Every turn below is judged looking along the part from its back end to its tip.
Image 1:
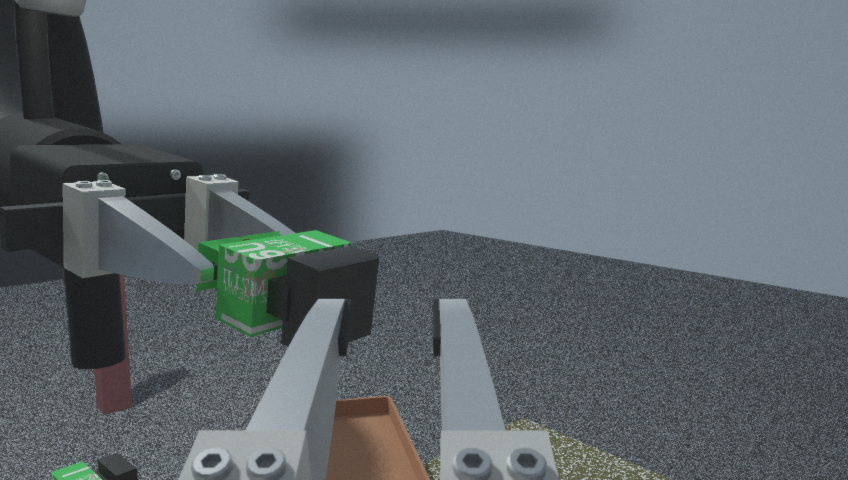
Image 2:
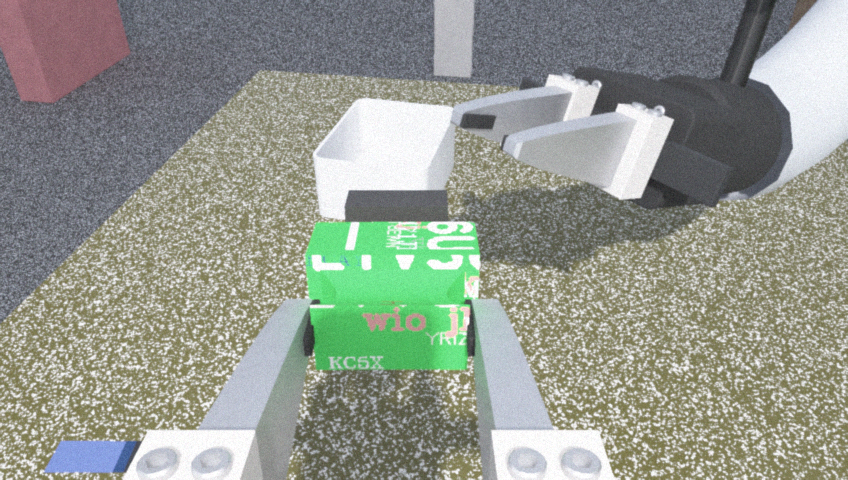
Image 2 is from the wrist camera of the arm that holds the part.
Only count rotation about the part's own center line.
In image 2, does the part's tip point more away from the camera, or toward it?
away

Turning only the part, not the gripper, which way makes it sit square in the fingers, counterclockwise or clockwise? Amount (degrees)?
0°

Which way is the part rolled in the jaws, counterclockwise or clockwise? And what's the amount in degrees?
0°
